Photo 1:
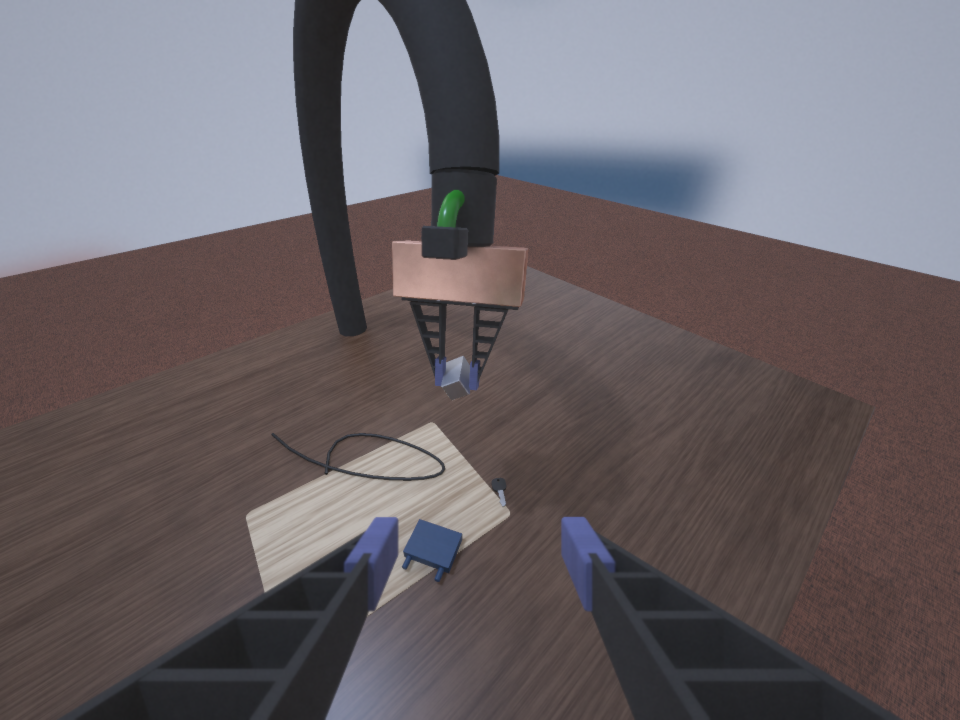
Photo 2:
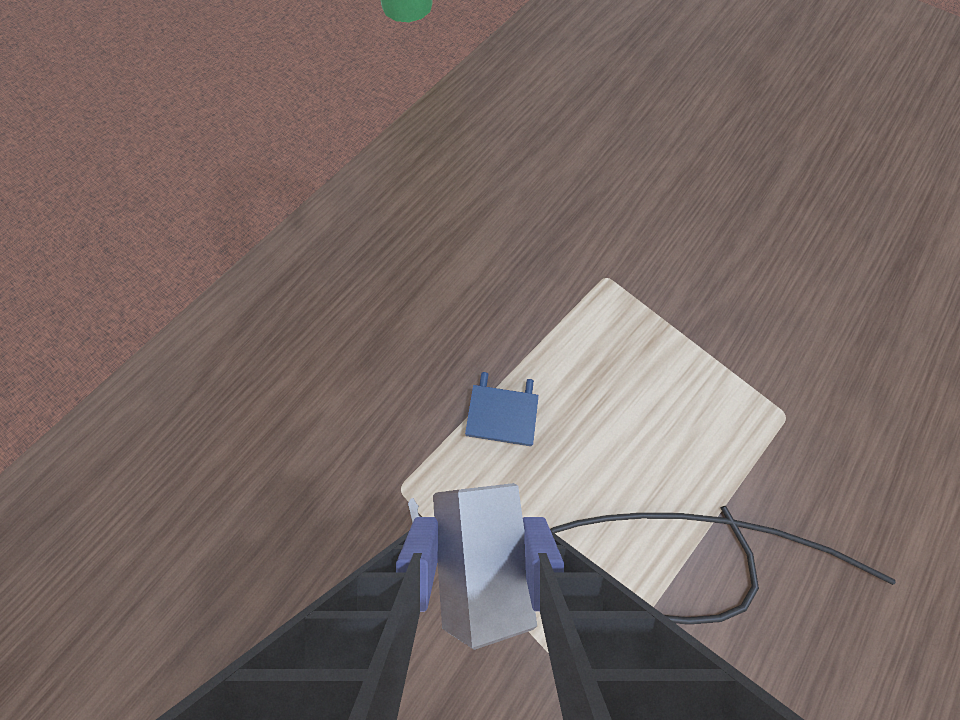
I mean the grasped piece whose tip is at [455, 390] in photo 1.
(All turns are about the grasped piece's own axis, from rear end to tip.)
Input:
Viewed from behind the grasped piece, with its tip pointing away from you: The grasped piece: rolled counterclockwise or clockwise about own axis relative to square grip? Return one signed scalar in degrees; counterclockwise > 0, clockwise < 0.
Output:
-27
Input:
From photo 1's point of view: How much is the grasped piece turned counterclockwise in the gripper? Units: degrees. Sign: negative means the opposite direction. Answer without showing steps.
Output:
27
